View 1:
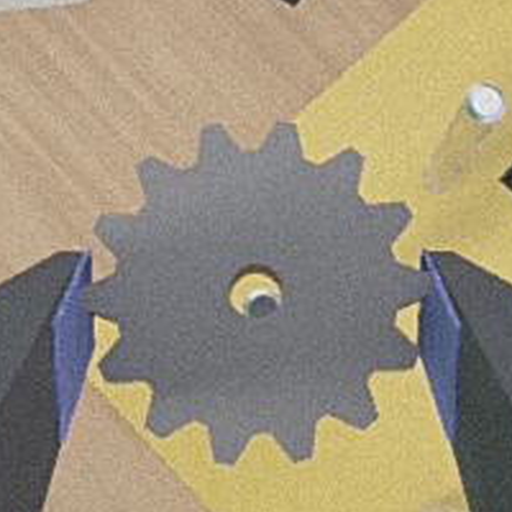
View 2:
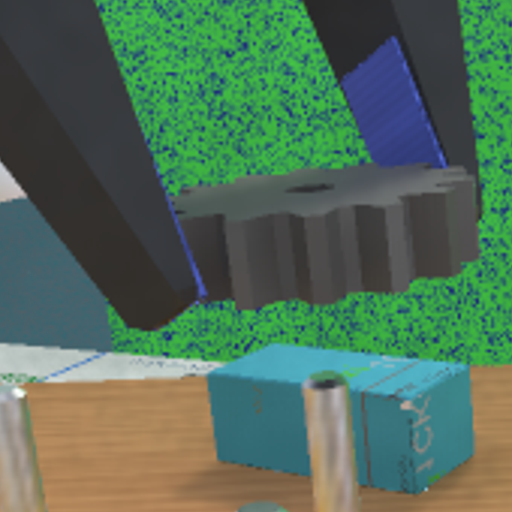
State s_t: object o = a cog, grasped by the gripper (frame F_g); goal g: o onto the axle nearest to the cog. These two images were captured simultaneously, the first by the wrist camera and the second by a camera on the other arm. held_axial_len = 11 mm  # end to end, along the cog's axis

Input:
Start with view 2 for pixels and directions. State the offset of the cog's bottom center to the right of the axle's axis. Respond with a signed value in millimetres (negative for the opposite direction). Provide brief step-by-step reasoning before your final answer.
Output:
Bottom at (318, 268), axle at (324, 375)
Gap along the axis ≈ 15.8 mm
Pushed straight on, it lands at (328, 373)
Its miss has a component of 4.3 px to the right
Scale that way ≈ 6.81 px/mm
Offset = 4.3 / 6.81 = 0.6 mm
Answer: 0.6

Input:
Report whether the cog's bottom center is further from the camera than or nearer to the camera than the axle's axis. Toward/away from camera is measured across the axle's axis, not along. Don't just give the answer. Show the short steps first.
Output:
Bottom at (318, 268), axle at (324, 375)
Gap along the axis ≈ 15.8 mm
Pushed straight on, it lands at (328, 373)
Its miss has a component of 1.6 px further from the camera
Scale that way ≈ 1.98 px/mm
Offset = 1.6 / 1.98 = 0.8 mm
Answer: further
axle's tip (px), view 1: (263, 309)
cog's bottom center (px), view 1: (255, 299)
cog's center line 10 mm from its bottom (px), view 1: (255, 291)
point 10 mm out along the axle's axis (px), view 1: (263, 302)
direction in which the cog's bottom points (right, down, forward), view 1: [0.00, 0.10, 1.00]
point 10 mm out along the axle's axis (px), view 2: (318, 309)
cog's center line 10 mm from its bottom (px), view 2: (310, 198)
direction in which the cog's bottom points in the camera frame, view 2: [0.09, 0.94, 0.33]
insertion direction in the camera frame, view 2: [0.07, 0.94, 0.33]
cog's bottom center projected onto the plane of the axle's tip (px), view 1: (256, 311)
